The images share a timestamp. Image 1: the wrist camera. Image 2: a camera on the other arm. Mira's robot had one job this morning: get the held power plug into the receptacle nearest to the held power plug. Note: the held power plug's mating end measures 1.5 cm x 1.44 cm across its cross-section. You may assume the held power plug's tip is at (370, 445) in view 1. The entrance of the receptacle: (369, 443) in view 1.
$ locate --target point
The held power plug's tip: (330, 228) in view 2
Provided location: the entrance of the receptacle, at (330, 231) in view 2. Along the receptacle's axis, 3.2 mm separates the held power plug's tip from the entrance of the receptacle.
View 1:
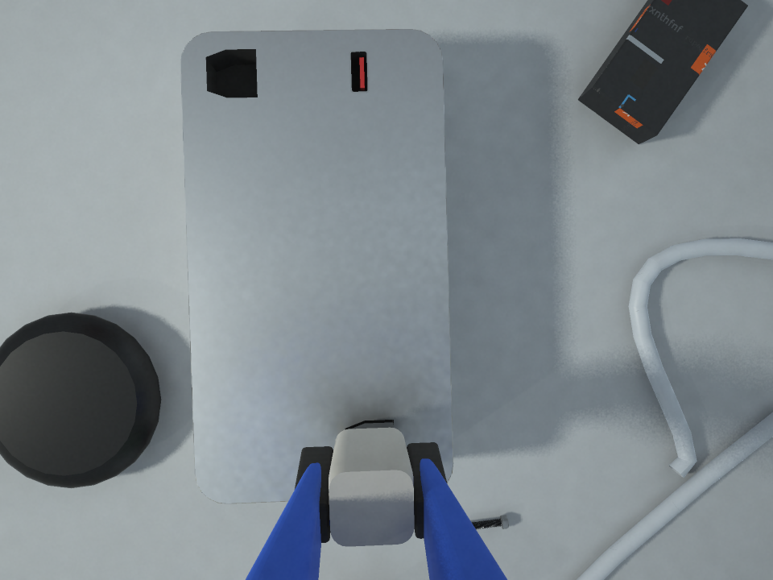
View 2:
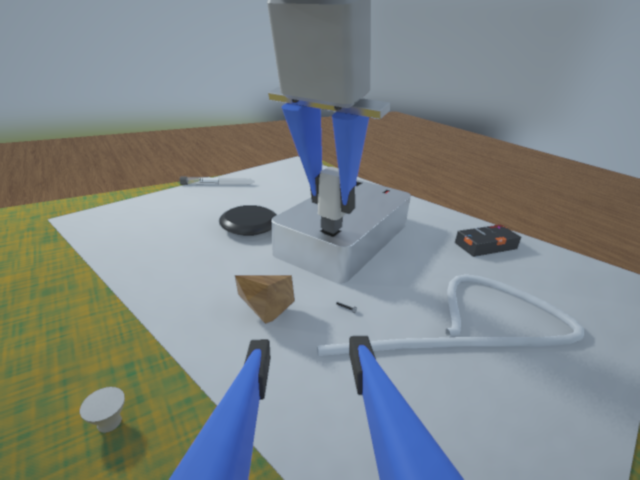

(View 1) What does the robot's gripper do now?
It's lined up and straight, so slide it straight in.
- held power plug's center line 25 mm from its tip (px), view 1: (370, 471)
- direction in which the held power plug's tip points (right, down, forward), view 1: [-0.04, -0.02, 1.00]
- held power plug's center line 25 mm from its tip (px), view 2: (332, 201)
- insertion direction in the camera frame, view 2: [-0.05, 0.87, 0.49]
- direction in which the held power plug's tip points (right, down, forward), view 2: [-0.05, 0.87, 0.49]
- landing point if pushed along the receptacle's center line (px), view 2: (330, 231)
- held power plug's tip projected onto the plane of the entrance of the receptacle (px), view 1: (369, 442)

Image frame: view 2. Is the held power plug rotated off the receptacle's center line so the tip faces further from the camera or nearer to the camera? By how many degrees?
0.0°
